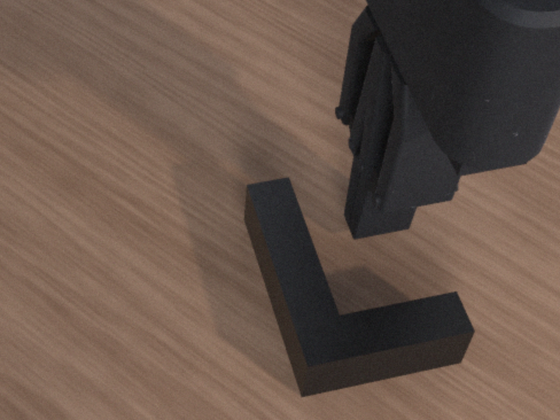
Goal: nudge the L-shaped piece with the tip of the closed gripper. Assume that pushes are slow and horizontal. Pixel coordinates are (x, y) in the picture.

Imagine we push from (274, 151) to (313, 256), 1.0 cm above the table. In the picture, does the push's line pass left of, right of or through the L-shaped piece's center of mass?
Through it

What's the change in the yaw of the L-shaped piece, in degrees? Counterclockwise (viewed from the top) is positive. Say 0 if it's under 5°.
0
